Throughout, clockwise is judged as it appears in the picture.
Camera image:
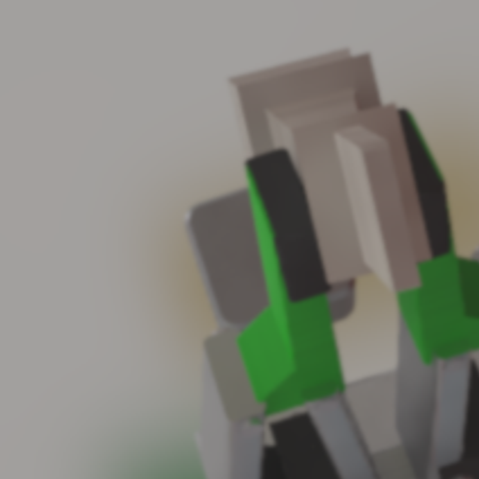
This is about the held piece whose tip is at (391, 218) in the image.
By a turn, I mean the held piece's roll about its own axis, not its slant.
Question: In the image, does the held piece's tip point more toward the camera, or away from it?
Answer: toward
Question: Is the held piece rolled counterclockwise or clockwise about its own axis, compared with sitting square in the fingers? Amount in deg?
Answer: 4° clockwise
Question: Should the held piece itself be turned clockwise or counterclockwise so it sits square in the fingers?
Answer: counterclockwise
